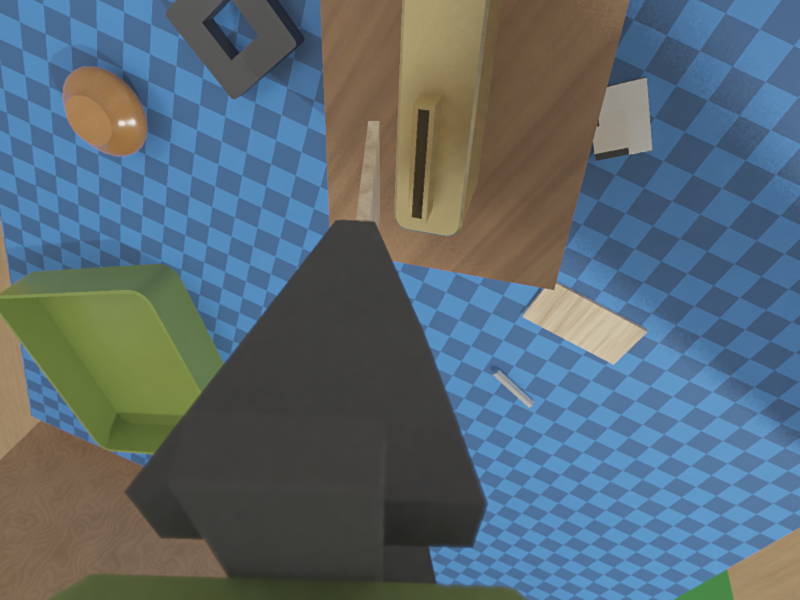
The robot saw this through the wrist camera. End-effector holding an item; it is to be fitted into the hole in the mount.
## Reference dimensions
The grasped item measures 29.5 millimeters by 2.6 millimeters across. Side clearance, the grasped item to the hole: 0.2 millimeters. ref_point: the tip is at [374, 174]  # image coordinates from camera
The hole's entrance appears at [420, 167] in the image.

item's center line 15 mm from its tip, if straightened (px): [355, 200]
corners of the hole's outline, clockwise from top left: [418, 108], [429, 110], [421, 219], [411, 217]
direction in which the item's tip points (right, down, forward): [0.02, -0.73, 0.69]
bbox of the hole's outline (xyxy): [411, 108, 429, 219]
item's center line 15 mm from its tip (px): [370, 212]
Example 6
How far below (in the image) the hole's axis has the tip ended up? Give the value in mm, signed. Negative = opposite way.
-1
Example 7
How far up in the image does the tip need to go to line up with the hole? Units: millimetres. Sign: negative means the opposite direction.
-1
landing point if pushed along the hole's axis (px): [384, 161]
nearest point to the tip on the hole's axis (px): [411, 181]
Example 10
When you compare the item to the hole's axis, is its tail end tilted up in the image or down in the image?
down
